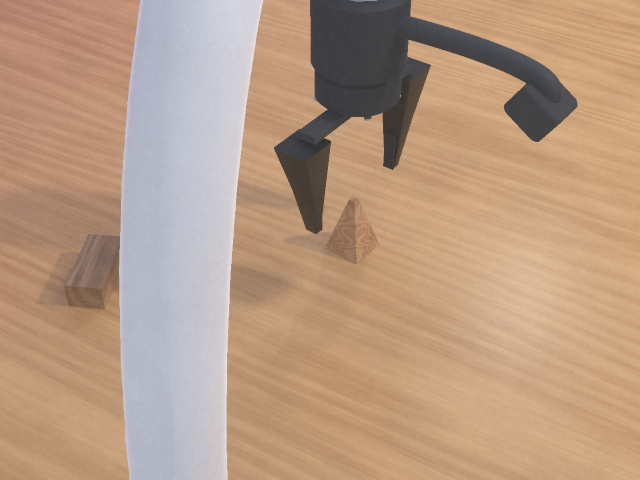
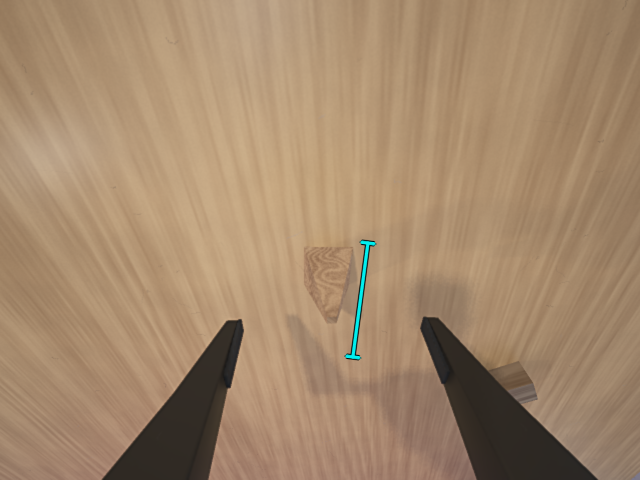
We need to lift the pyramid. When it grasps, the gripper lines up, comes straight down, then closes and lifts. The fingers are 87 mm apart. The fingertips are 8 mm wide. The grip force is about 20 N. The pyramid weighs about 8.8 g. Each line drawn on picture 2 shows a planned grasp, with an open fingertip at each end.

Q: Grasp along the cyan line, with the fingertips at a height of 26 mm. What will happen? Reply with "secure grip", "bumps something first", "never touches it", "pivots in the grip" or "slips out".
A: never touches it

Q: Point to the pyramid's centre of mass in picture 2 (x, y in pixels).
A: (328, 280)
